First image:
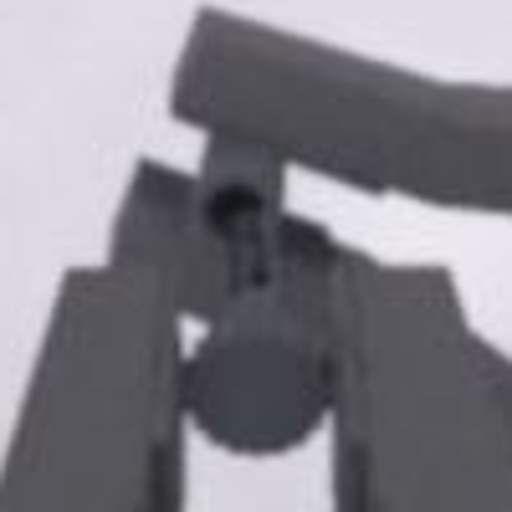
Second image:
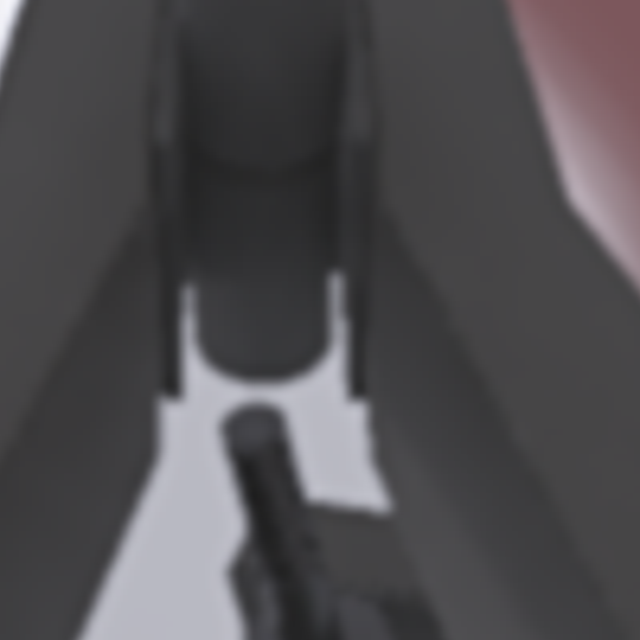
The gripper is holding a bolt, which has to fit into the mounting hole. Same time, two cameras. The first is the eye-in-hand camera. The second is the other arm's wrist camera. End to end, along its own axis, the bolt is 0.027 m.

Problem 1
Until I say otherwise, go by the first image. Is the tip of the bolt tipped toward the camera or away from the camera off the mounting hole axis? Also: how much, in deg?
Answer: Toward, 12°
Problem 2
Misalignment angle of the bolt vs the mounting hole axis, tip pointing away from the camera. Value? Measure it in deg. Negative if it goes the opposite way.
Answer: -12
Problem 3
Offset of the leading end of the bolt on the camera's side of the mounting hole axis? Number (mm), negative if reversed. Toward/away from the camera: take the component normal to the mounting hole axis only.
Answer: +0.3
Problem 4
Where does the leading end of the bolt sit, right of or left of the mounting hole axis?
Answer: Right
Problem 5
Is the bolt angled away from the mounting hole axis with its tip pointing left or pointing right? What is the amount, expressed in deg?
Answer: Left, 3°
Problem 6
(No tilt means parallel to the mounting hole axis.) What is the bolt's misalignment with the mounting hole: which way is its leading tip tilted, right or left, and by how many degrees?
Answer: Left, 3 degrees
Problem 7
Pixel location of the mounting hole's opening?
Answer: (235, 215)
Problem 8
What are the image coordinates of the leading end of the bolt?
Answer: (256, 232)
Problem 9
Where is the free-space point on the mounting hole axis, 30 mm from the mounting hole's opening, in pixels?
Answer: (220, 317)
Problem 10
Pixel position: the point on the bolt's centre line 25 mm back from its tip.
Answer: (257, 383)
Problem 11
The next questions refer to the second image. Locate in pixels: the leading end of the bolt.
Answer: (251, 422)
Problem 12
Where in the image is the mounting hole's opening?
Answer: (264, 339)
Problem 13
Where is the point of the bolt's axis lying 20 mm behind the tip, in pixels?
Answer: (305, 617)
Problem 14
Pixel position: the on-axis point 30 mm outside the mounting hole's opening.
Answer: (265, 607)
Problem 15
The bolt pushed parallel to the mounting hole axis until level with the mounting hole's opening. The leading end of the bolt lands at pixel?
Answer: (251, 361)
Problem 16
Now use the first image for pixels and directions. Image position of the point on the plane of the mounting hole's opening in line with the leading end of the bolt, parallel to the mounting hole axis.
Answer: (258, 215)
